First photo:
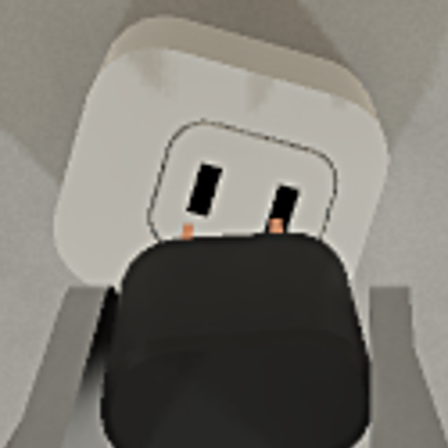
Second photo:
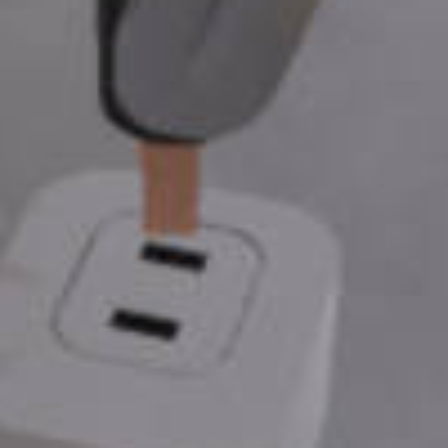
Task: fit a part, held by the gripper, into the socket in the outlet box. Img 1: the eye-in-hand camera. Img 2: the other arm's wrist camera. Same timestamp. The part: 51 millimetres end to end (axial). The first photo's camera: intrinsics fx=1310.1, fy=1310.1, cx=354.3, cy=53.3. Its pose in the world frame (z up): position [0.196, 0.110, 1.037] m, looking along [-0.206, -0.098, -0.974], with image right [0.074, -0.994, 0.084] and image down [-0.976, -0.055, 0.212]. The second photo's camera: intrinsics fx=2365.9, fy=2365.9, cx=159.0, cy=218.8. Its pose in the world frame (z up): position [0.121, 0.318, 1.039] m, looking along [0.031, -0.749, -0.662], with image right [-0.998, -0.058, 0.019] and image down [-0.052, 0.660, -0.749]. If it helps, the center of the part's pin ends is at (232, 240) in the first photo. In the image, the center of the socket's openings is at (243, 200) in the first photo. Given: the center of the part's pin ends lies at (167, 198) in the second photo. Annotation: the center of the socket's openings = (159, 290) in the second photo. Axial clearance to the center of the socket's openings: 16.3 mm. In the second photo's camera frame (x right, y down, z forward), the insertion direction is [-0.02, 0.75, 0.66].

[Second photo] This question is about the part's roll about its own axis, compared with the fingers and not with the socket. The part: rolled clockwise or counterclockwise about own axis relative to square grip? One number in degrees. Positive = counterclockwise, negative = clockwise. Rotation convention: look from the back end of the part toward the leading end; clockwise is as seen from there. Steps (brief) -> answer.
Across its leading end, its midline runs from (140, 199) to (193, 198)
Square in the fingers, that would run from (140, 198) to (193, 199)
So it's rolled about 1° counterclockwise
So: 1
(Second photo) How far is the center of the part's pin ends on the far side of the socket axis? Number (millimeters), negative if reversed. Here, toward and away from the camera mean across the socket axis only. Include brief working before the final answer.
The second photo: leading end at (167, 198), socket at (159, 290)
The first photo: leading end at (232, 240), socket at (243, 200)
Let g be the gap along the axis, d the offset away from the second photo's camera, and s the offset to the right in the second photo
s ≈ 0.6 mm
In the second photo it looks 10.8 mm out along the axis: 0.73 g + 0.68 d = 10.8
In the first photo it looks -1.6 mm across the axis (right is positive): 1.0 d - 0.02 s = -1.6
Solving: g = 16.3 mm, d = -1.6 mm
So: -1.6
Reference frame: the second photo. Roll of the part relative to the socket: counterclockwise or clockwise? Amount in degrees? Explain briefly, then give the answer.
Across its leading end, its midline runs from (140, 199) to (193, 198)
Matched to the socket, that would run from (141, 193) to (192, 204)
So it's rolled about 19° counterclockwise
So: Counterclockwise, 19°
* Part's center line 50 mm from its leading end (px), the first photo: (239, 403)
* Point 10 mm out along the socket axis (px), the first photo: (243, 221)
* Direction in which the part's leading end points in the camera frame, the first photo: [-0.11, -0.21, 0.97]
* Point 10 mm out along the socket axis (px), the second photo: (160, 229)
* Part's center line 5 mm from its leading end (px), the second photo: (168, 165)
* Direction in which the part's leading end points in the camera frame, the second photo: [-0.02, 0.76, 0.65]
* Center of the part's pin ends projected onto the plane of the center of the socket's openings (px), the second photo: (164, 298)
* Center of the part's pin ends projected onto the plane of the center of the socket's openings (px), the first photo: (233, 204)
